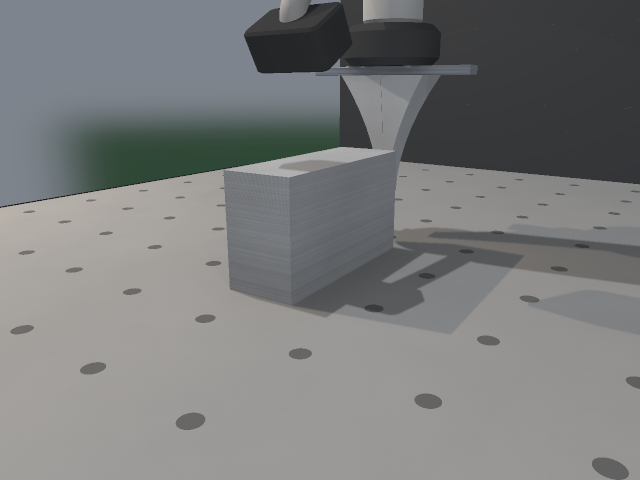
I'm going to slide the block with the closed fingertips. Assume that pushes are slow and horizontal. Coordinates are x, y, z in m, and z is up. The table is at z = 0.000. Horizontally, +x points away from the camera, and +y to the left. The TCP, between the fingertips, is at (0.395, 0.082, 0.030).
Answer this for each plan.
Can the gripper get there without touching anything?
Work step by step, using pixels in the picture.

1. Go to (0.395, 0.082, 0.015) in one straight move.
Path of the gripper's tip: (387, 193) to (386, 214)
Height above the table: 0.030 m to 0.015 m
Nothing is in the way.
Answer: Yes.
